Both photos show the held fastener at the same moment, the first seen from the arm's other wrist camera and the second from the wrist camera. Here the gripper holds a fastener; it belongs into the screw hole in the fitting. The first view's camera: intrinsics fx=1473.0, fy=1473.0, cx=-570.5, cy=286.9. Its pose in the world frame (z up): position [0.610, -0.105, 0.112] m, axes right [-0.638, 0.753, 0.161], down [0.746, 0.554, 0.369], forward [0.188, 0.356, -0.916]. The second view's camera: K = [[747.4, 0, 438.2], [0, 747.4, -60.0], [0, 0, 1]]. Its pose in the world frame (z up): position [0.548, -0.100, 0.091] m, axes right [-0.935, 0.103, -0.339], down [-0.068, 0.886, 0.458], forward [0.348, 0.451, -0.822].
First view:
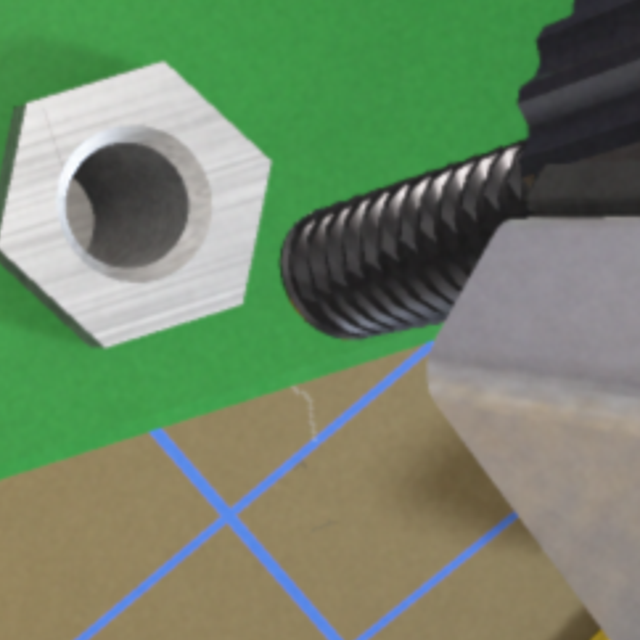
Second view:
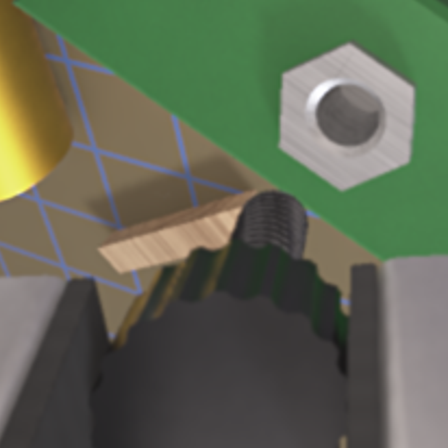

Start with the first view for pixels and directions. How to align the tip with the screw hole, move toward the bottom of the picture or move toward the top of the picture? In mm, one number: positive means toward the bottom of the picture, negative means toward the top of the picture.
-6.1

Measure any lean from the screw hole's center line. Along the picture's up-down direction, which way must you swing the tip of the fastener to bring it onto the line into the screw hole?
Upward

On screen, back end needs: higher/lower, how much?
Lower, 8.3°

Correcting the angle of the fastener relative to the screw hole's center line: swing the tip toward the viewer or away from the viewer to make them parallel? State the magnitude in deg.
away, 8.3°

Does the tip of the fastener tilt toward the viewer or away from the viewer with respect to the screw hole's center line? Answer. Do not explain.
toward

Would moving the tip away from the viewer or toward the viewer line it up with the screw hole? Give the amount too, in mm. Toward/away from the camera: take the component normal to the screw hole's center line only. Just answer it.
toward, 0.8 mm

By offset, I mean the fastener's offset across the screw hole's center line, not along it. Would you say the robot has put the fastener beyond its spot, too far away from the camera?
Yes
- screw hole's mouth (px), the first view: (134, 203)
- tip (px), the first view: (336, 274)
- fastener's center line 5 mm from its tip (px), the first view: (406, 255)
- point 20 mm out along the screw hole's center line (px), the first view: (315, 170)
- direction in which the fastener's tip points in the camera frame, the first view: [-0.16, 0.20, 0.97]
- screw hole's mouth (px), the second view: (345, 118)
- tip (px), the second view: (273, 221)
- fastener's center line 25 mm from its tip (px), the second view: (231, 377)
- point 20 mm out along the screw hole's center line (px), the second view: (302, 183)
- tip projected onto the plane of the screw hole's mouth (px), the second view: (320, 152)
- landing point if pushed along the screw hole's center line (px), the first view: (158, 287)
